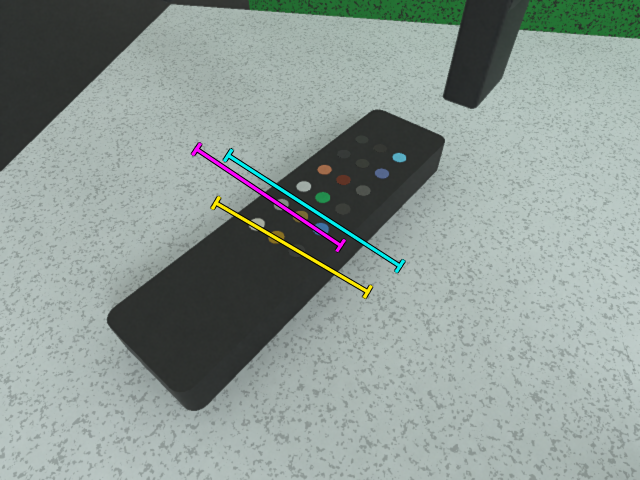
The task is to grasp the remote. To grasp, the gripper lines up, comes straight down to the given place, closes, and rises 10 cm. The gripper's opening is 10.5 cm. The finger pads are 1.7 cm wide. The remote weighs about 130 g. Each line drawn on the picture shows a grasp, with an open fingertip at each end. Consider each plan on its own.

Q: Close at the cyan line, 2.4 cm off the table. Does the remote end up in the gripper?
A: No

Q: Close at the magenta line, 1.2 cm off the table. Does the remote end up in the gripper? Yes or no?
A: No

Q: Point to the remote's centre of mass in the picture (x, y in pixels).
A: [306, 225]
